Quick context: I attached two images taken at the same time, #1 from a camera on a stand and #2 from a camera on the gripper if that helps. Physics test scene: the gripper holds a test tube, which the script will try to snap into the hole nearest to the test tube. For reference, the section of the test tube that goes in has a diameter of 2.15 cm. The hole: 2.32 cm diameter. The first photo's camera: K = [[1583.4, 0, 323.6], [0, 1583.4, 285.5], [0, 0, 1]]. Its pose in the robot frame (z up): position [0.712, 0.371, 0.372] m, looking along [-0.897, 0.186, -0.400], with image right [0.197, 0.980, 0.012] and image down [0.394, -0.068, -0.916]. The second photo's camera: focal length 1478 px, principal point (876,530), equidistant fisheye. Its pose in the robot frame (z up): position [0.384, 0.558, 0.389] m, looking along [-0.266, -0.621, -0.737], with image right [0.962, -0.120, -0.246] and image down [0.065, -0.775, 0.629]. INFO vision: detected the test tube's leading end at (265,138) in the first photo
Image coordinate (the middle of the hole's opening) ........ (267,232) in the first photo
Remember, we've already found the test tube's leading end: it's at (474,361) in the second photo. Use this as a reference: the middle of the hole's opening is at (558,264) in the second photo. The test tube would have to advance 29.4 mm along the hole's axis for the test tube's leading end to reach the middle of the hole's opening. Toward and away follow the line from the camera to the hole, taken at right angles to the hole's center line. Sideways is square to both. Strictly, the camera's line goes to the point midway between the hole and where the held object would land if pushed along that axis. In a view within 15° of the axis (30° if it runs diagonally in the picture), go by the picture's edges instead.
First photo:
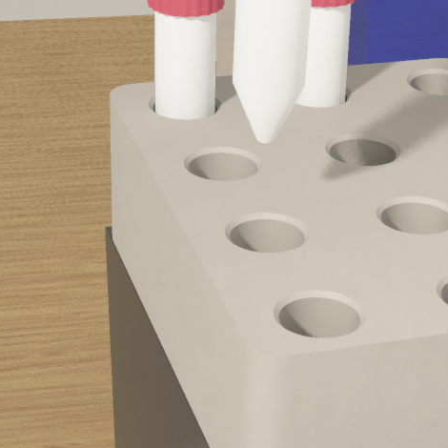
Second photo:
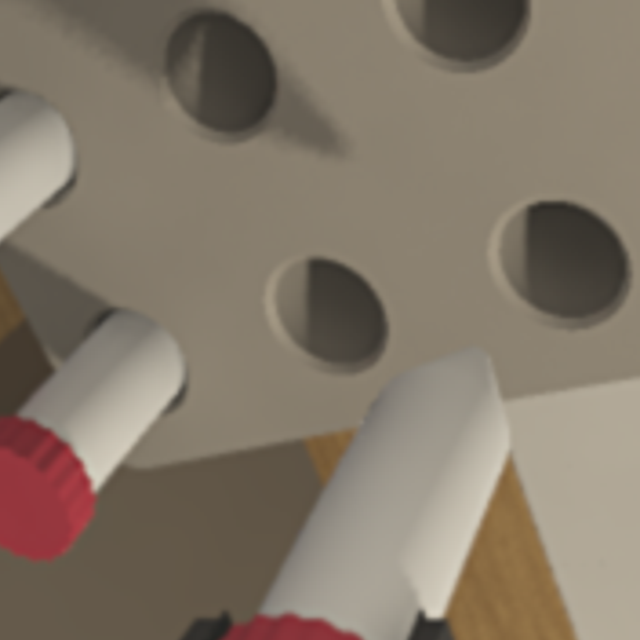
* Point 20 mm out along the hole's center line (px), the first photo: (269,174)
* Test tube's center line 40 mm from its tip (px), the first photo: (272,17)
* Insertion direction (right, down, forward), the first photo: [-0.05, 0.86, 0.50]
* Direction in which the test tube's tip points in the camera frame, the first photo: [-0.07, 0.82, 0.57]
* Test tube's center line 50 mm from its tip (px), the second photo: (377,561)
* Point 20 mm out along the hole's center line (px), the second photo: (521,324)
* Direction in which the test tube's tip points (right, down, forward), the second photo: [0.05, -0.61, 0.79]
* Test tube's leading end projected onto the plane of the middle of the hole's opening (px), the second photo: (533,270)
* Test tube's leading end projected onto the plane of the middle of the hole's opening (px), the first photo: (262,224)
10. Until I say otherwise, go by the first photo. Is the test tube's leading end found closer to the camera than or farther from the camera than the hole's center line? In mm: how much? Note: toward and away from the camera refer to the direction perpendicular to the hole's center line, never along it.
Farther, 4.7 mm
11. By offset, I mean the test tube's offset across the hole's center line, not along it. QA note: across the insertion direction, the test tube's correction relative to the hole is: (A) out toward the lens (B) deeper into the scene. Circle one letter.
A
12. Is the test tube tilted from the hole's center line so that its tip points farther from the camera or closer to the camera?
Farther
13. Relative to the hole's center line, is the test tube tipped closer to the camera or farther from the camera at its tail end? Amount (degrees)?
Closer, 5 deg
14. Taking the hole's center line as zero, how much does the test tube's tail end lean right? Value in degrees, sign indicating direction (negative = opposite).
1
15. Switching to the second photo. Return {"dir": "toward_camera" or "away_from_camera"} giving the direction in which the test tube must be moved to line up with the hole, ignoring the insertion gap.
{"dir": "toward_camera"}
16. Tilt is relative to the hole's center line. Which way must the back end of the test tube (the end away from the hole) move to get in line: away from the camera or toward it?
Away from the camera
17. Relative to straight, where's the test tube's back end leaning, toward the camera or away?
It's leaning toward the camera.
